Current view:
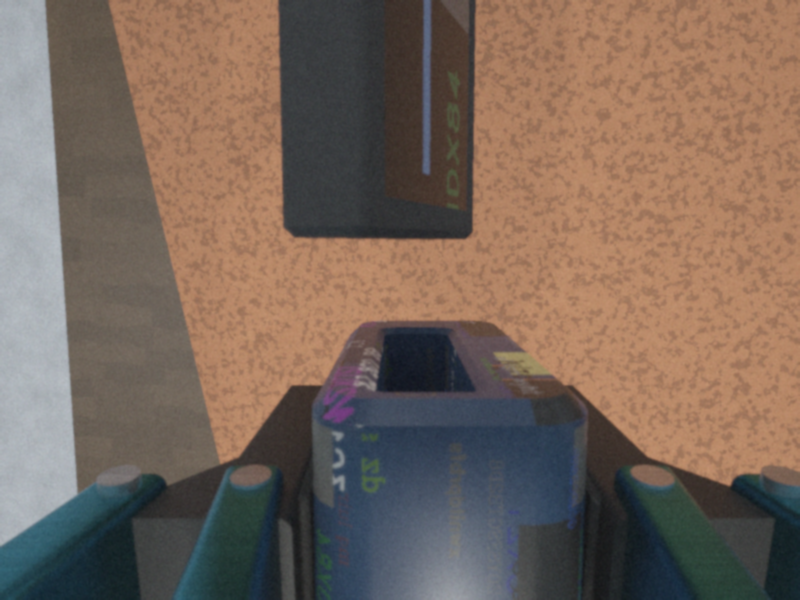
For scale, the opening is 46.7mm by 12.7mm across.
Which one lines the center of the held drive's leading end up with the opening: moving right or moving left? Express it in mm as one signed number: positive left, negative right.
-3.5
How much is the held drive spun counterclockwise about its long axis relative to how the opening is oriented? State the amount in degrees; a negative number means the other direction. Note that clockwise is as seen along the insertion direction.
-23
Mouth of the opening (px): [420, 350]
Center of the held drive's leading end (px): [397, 238]
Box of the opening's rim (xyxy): [373, 328, 481, 389]
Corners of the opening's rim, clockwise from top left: [384, 328], [447, 328], [481, 389], [373, 389]
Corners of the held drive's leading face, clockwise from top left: [292, 238], [358, 237], [466, 239], [421, 239]
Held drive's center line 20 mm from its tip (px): [397, 104]
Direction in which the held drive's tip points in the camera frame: [0.00, 0.99, 0.10]
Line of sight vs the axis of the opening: 79°
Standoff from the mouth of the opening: 17.7 mm
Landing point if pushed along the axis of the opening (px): [397, 352]
